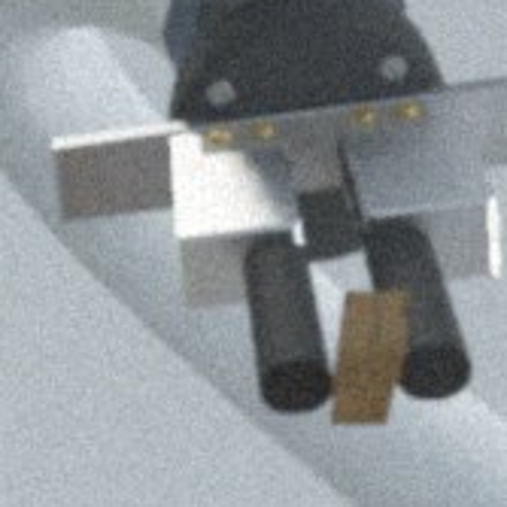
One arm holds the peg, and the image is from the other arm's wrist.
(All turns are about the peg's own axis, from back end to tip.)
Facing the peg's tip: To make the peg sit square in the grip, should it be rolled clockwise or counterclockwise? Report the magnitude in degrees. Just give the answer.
7 degrees counterclockwise
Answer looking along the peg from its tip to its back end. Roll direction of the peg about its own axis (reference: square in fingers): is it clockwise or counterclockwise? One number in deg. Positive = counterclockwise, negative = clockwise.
-7
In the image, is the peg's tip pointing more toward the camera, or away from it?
Toward
